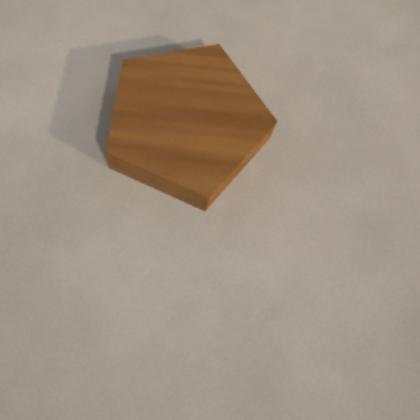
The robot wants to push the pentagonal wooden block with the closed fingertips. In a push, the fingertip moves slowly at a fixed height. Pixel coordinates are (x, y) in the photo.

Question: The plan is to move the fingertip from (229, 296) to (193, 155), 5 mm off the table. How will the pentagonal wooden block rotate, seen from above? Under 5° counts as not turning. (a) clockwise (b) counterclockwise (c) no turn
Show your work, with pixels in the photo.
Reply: In the photo, it goes mostly up.
The center of mass is at (185, 120).
The push's line passes through the center of mass.
Pushing up, through the center of mass, slides it with almost no turn.
Answer: c
